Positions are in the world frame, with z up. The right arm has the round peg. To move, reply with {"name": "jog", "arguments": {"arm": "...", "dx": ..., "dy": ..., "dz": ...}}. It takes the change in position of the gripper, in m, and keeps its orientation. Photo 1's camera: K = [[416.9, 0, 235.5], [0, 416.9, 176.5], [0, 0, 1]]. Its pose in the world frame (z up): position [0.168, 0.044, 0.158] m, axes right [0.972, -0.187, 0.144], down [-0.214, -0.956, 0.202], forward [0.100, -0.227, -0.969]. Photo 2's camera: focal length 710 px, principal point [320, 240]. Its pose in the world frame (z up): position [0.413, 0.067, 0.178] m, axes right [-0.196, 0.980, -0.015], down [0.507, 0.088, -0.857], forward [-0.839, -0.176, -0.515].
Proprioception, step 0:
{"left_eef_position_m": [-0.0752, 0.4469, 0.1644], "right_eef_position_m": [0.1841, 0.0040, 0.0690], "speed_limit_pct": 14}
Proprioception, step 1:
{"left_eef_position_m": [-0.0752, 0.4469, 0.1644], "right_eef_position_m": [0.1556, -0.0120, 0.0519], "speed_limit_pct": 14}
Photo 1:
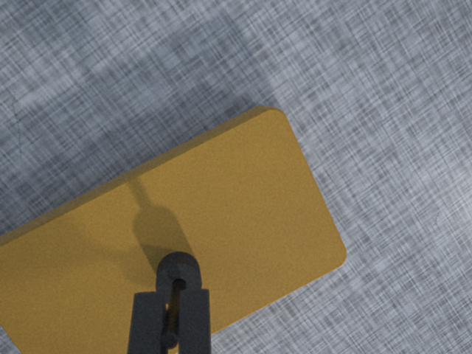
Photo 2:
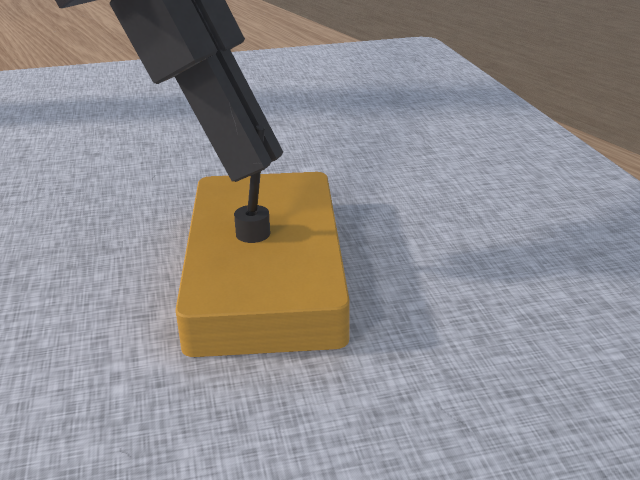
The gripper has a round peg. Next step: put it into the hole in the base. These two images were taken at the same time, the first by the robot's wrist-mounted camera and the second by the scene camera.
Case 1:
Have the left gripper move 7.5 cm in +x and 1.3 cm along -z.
{"name": "jog", "arguments": {"arm": "left", "dx": 0.0750, "dy": 0.0000, "dz": -0.0130}}

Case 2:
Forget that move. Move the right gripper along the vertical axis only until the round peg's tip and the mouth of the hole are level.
{"name": "jog", "arguments": {"arm": "right", "dx": 0.0000, "dy": 0.0000, "dz": -0.0015}}

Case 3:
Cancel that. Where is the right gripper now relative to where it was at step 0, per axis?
[-0.0285, -0.0160, -0.0171]
